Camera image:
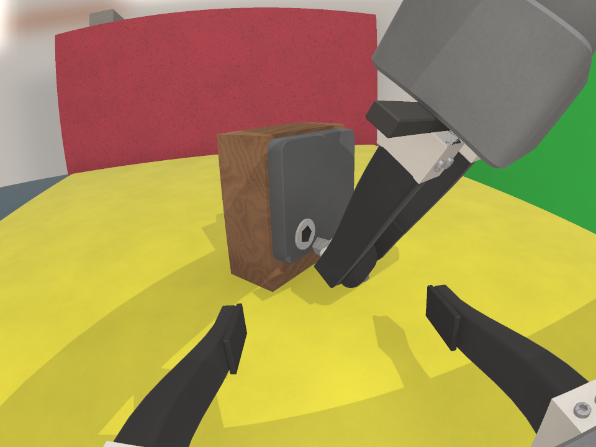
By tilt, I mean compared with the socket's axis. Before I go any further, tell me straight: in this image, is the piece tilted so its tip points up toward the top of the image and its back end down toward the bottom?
Yes

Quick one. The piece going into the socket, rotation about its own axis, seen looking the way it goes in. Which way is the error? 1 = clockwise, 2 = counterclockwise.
2

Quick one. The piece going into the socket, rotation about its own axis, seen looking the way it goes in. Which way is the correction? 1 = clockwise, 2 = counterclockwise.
1

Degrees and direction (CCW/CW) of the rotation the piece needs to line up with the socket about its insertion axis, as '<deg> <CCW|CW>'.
27 CW

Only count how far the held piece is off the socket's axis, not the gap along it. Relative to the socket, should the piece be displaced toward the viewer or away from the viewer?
Toward the viewer

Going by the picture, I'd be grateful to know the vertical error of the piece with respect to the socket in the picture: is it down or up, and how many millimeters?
Down, 4 mm

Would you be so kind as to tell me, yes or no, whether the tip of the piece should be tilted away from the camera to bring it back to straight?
No

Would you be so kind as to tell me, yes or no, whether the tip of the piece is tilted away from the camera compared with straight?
Yes

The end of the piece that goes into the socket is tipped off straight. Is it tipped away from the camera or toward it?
away
